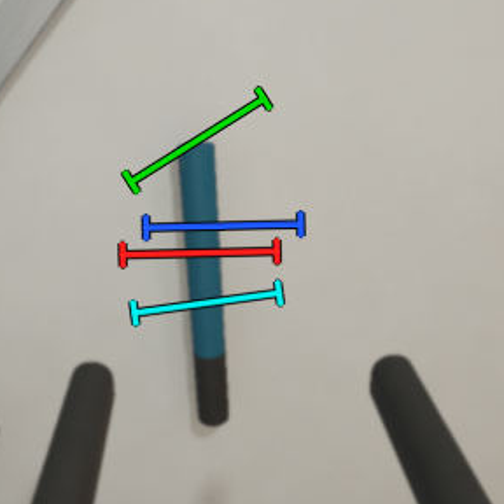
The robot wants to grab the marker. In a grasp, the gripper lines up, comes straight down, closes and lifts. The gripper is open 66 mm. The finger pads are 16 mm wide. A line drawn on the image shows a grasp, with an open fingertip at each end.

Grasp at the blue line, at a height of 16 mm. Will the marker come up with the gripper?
No
